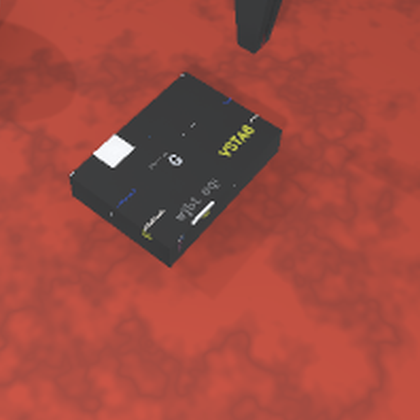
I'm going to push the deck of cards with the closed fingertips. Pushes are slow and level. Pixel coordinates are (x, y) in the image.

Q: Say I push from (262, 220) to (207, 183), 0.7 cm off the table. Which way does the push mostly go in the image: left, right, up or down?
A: left

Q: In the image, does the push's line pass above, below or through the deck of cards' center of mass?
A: Through it

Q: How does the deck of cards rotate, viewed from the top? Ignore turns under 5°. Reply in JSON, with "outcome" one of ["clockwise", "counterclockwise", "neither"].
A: {"outcome": "neither"}
